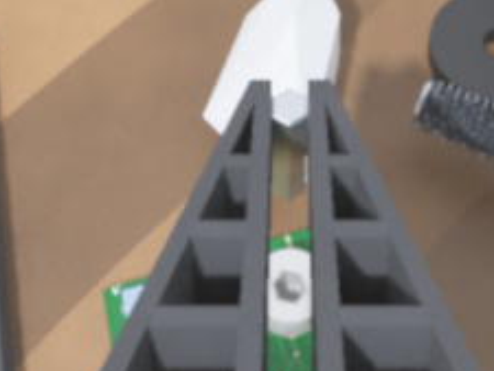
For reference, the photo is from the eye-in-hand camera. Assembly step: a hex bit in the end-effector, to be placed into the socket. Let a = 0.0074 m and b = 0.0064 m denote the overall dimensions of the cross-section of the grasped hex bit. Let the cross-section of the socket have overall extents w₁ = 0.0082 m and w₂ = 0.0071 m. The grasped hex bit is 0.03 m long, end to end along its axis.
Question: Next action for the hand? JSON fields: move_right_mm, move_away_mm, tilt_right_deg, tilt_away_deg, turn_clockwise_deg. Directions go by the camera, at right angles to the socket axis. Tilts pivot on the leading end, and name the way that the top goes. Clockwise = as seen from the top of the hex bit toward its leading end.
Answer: {"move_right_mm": 0.5, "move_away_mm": 0.9, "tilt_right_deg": 0, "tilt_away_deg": 1, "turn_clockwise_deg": -17}
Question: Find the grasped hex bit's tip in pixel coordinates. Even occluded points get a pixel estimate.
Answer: (288, 184)
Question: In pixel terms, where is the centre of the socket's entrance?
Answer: (290, 284)
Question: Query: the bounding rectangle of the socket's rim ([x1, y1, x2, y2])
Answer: [274, 268, 306, 300]
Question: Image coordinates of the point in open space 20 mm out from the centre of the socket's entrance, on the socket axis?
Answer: (290, 249)
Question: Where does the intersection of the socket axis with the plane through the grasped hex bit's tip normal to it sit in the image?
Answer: (291, 180)
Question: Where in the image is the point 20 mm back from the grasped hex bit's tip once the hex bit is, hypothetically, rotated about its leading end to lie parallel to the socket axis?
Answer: (288, 133)
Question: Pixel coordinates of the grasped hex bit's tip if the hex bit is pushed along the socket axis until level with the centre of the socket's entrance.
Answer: (288, 288)
